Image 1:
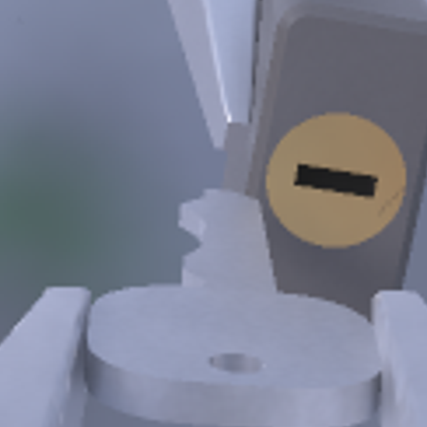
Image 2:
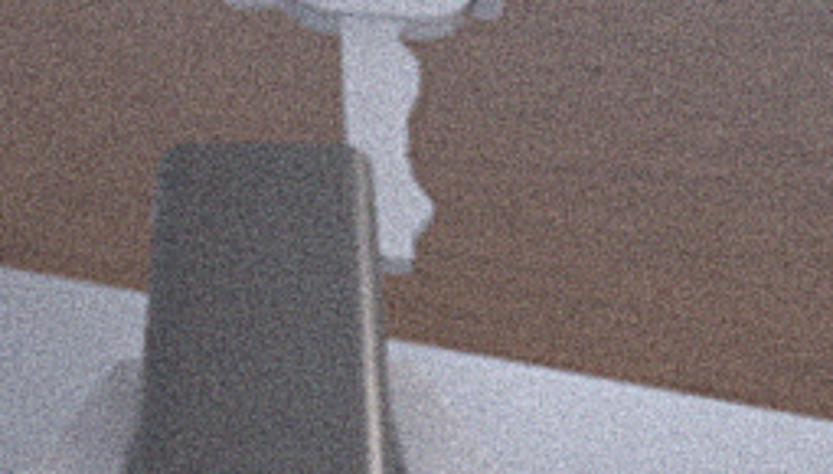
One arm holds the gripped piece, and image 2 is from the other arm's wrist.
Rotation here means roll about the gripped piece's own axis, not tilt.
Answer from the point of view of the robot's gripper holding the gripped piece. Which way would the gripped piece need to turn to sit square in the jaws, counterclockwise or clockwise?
Counterclockwise
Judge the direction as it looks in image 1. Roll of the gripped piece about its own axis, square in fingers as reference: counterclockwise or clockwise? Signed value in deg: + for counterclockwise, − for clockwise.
-4
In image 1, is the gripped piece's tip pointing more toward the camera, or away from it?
Away
